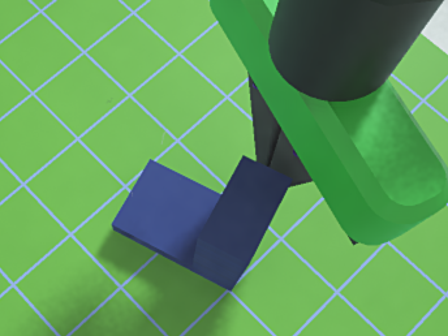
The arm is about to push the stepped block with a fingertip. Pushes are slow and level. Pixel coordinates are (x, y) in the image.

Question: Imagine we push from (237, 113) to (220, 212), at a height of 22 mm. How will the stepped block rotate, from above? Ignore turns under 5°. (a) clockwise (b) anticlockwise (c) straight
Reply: a
